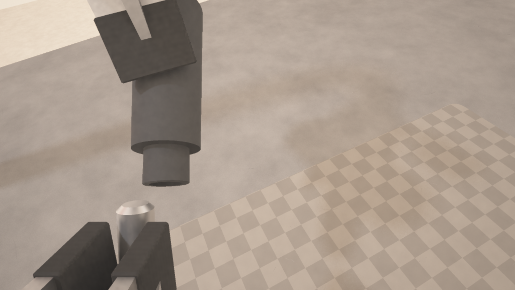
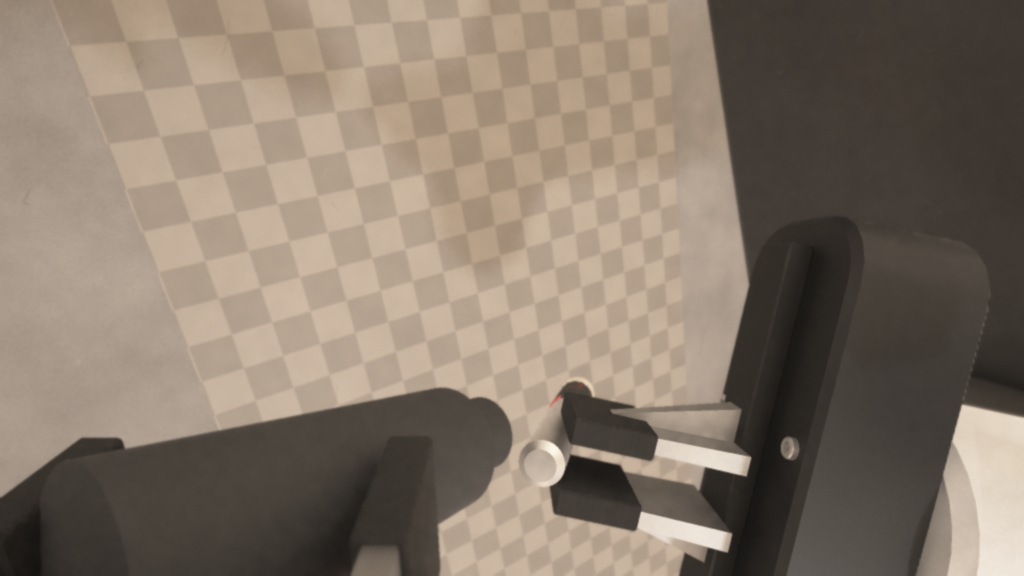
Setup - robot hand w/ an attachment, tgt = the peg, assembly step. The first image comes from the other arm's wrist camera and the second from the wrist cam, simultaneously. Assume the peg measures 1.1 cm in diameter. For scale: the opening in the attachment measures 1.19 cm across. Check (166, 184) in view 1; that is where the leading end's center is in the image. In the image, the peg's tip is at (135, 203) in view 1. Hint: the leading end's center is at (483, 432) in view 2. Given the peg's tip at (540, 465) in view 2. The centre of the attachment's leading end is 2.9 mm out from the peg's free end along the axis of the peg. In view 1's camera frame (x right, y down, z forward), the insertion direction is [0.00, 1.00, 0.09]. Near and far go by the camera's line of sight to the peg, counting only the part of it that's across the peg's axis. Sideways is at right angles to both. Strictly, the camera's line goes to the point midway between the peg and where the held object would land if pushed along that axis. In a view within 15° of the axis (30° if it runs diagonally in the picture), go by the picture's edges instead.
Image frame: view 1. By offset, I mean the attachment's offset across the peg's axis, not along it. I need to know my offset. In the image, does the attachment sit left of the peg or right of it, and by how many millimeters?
Right of it, 9.8 mm
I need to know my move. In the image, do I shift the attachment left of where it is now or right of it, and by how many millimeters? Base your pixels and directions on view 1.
Left of it, 9.8 mm
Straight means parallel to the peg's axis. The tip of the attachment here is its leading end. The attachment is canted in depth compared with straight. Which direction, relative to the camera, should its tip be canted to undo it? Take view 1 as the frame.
Away from the camera
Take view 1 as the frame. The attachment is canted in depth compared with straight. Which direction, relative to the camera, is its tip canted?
Toward the camera
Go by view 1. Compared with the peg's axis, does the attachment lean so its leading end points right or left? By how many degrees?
Left, 3.8 deg
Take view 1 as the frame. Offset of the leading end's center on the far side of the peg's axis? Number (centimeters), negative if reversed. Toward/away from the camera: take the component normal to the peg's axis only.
1.13
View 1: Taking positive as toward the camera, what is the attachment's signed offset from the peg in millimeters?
-11.3 mm
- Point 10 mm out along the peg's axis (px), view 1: (134, 172)
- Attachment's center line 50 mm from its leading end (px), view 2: (286, 508)
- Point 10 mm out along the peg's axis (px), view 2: (532, 481)
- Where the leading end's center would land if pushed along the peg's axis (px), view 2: (486, 429)
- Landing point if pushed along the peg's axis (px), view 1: (166, 191)
